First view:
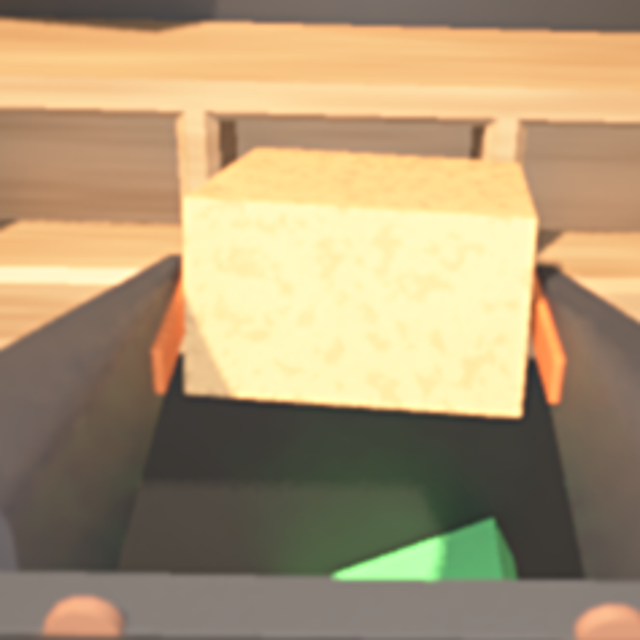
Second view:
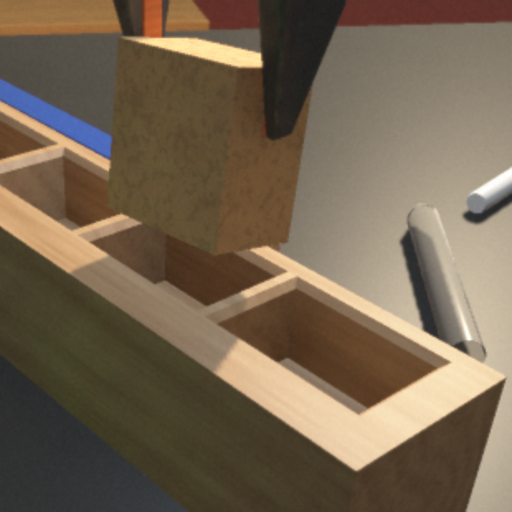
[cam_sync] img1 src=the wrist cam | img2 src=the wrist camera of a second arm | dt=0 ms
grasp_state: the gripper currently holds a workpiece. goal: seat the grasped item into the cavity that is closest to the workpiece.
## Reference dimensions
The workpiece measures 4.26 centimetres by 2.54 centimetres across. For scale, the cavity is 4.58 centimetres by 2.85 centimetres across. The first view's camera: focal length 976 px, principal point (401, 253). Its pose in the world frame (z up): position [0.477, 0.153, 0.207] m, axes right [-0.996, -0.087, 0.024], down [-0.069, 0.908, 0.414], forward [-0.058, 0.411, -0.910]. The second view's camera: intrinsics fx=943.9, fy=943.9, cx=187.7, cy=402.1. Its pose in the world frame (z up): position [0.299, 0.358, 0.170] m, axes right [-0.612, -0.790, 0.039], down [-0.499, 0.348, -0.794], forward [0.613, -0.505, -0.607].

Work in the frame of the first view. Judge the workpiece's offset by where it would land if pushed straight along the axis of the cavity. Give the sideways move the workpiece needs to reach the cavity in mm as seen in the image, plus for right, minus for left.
-6 mm

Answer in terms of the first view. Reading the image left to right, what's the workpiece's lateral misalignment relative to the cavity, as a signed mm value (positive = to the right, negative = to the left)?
+6 mm

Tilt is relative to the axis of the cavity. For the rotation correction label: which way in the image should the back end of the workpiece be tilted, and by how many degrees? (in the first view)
Right, 5.5°

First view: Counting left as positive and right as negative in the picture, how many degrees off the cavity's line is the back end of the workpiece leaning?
5.5°

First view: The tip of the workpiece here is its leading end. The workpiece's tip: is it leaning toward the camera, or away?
away

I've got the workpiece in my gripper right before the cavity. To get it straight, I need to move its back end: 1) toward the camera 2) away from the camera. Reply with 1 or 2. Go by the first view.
2
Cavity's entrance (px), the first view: (351, 204)
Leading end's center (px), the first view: (383, 231)
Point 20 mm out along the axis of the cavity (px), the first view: (348, 251)
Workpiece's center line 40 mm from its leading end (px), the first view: (356, 302)
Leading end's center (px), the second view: (195, 224)
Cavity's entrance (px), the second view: (180, 252)
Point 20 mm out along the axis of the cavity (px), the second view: (183, 183)
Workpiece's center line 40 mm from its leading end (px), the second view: (213, 63)
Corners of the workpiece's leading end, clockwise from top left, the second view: (106, 207), (178, 198), (287, 243), (214, 255)
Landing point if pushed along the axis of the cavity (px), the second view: (193, 261)
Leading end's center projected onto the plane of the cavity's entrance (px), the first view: (383, 207)
